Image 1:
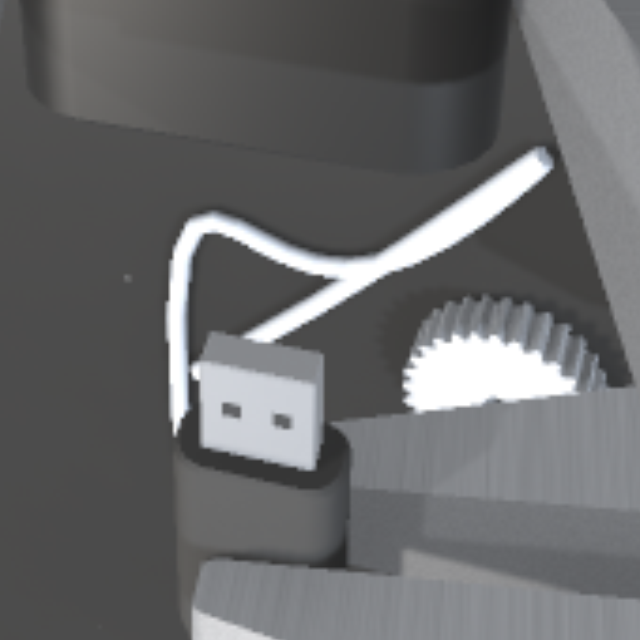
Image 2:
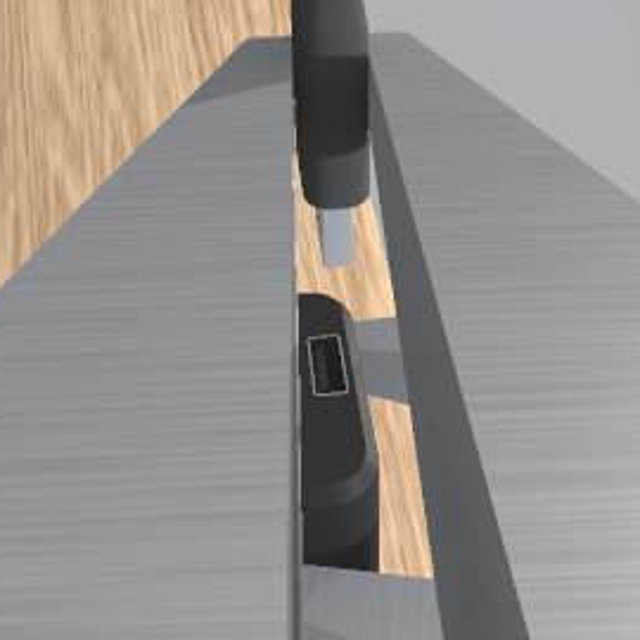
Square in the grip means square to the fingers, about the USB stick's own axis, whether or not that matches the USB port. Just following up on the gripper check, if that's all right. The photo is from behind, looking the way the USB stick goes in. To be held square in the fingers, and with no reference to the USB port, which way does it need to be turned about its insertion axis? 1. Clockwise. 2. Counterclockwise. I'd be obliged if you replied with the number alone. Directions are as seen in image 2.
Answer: 1
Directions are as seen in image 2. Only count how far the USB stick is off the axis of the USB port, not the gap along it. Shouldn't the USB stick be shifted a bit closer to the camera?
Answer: No
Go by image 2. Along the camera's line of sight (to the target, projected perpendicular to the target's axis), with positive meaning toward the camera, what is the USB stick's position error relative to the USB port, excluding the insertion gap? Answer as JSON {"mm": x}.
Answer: {"mm": 3.6}
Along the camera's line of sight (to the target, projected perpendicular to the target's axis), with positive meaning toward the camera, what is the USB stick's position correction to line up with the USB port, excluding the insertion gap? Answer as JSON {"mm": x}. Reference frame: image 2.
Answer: {"mm": -3.6}
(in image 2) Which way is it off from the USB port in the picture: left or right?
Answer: Right
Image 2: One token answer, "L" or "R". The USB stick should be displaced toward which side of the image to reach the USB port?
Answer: L
